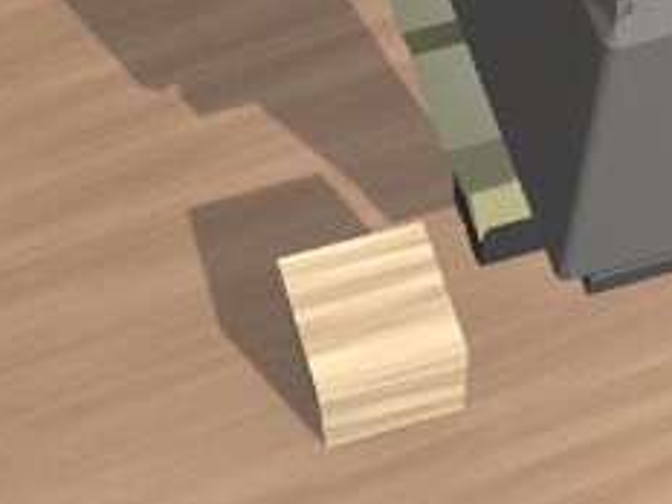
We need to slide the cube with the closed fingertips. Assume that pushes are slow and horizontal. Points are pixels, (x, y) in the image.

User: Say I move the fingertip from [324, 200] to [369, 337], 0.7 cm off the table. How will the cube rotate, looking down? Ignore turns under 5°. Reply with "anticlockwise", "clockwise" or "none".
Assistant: none
